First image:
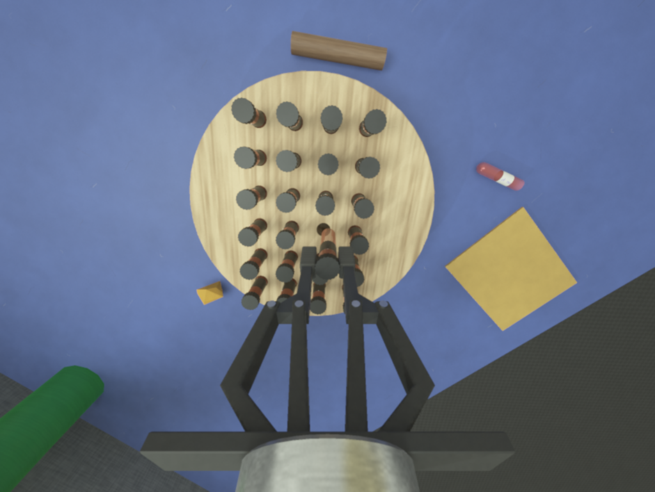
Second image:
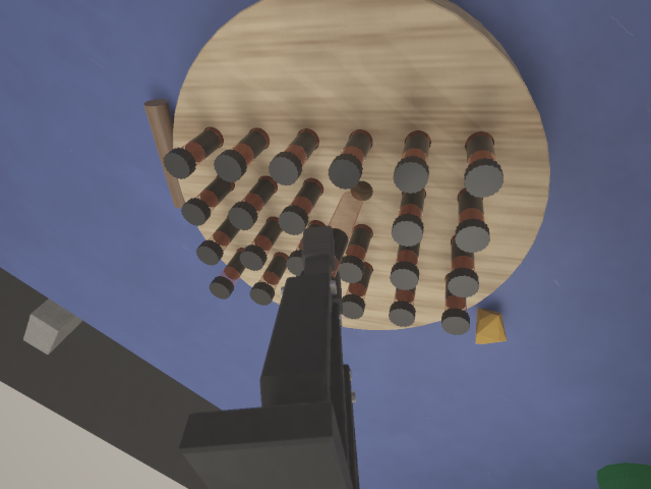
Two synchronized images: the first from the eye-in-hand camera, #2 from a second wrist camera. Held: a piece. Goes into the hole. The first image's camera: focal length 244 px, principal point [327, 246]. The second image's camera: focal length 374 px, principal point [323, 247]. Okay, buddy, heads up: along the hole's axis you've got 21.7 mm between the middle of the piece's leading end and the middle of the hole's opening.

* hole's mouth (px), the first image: [323, 229]
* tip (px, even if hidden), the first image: [328, 234]
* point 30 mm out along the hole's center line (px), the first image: [322, 238]
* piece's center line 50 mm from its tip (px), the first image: [327, 253]
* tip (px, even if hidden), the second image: [352, 200]
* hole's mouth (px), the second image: [361, 190]
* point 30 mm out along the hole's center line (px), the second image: [351, 215]
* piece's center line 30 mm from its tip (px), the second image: [339, 229]
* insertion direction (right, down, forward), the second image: [0.27, -0.60, 0.75]
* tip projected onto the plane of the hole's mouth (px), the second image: [359, 183]
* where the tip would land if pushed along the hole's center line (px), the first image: [328, 228]
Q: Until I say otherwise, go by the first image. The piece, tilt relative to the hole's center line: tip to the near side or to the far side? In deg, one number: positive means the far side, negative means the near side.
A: 1
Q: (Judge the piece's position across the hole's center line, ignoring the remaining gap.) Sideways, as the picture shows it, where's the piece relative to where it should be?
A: Too far right
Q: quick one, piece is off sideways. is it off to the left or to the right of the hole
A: to the right
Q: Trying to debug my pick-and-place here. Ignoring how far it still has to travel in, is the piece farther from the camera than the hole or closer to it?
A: Closer
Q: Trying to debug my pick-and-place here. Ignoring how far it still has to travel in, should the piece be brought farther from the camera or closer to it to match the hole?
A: Farther
